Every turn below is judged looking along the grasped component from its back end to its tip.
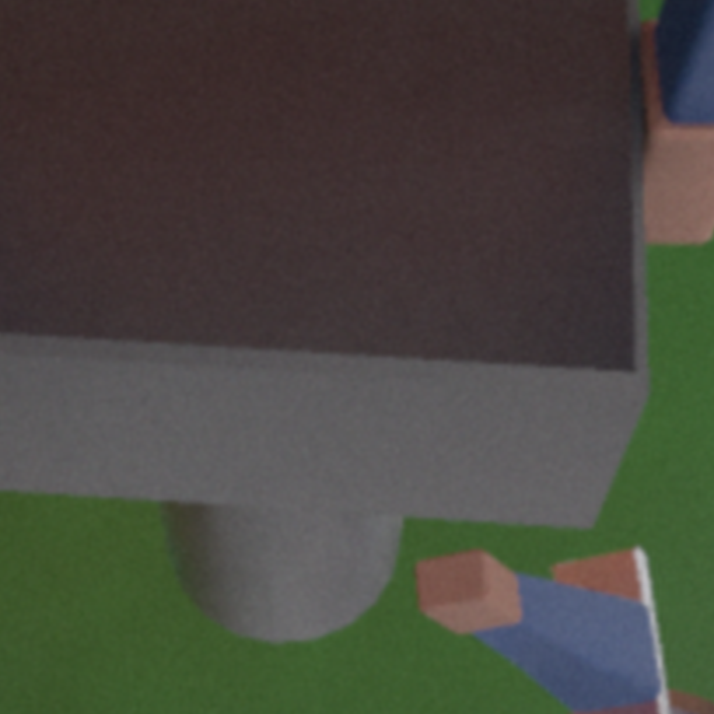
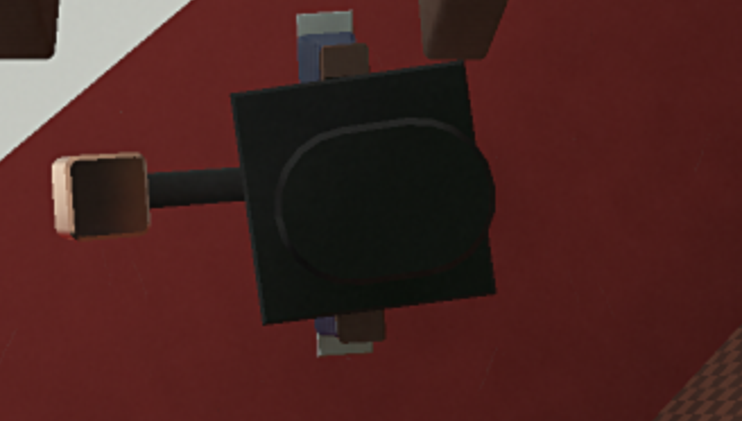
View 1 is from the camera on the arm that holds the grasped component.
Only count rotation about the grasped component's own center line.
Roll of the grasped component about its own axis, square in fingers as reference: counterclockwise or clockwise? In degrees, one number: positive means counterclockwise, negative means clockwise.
-4
